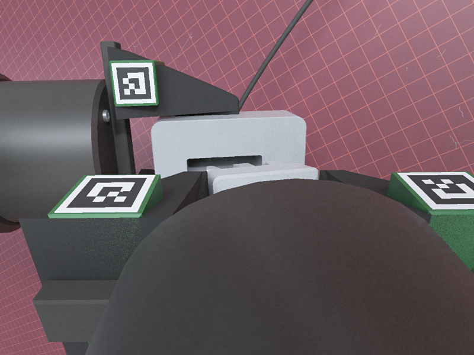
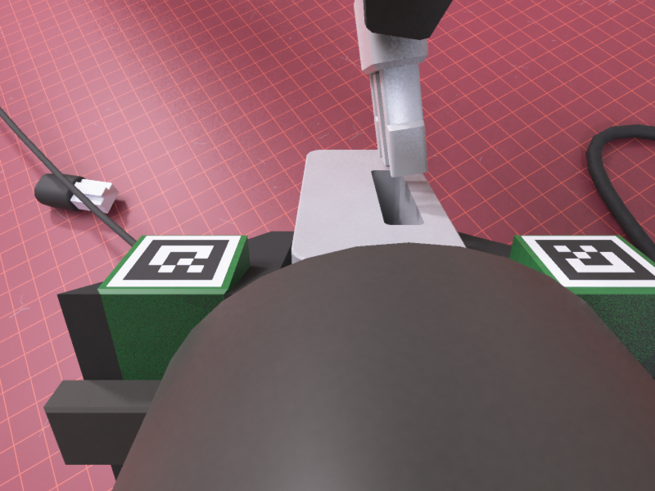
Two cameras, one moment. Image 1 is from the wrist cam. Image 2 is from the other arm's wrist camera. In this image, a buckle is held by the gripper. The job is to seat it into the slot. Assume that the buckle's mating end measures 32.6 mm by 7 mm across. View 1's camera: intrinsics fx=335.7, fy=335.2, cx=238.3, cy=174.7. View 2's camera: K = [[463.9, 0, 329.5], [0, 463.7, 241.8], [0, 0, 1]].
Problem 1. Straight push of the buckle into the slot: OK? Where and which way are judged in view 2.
Not yet. Tilt the buckle's rear end 10° right and 6° closer to the camera, pivoting on its leading end. Shift the buckle 1 mm left and 6 mm closer to the camera. Then guide it straight in.
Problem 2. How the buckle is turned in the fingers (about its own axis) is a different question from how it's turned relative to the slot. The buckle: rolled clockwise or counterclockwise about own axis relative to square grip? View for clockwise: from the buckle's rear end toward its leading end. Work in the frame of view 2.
counterclockwise
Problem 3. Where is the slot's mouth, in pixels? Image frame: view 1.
(225, 165)
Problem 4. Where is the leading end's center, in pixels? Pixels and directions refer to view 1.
(240, 171)
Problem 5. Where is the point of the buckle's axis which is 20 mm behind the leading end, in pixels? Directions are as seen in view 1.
(254, 179)
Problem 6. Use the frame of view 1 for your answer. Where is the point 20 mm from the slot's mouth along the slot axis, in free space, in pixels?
(229, 179)
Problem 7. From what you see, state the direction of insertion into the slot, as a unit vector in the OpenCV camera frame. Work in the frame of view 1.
[-0.13, -0.31, 0.94]
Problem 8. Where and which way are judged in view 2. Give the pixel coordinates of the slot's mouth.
(393, 193)
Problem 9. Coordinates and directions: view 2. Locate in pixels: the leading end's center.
(400, 163)
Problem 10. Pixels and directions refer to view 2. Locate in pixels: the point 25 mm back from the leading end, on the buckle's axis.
(387, 42)
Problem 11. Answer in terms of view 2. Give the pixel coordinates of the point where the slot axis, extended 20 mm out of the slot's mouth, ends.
(400, 96)
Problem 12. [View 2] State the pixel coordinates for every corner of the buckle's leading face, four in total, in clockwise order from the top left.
(378, 156), (406, 151), (428, 172), (392, 177)
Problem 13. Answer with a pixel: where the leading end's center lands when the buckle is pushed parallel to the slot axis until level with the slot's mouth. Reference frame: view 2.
(398, 183)
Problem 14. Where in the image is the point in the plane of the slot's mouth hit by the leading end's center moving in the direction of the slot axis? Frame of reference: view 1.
(239, 168)
